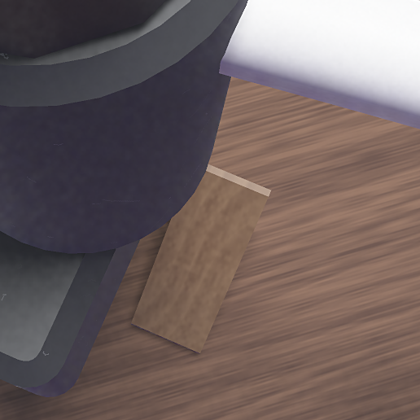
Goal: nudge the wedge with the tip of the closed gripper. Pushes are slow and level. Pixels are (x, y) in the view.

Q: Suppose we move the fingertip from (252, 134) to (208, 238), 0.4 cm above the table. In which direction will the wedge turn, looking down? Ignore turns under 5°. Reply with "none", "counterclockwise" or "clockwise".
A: none
